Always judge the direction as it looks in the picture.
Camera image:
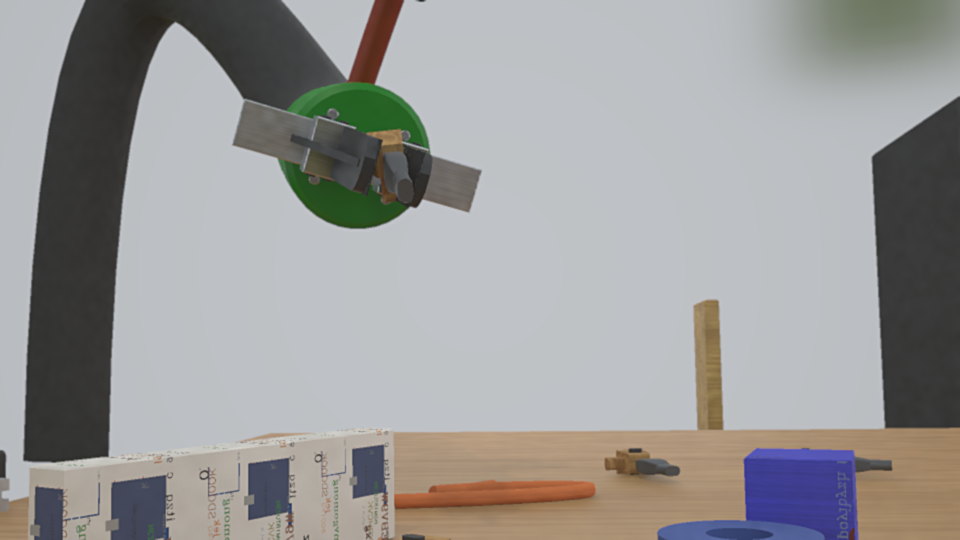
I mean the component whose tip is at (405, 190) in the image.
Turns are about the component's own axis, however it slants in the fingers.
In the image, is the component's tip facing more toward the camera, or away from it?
Toward
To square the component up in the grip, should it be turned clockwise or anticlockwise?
Clockwise
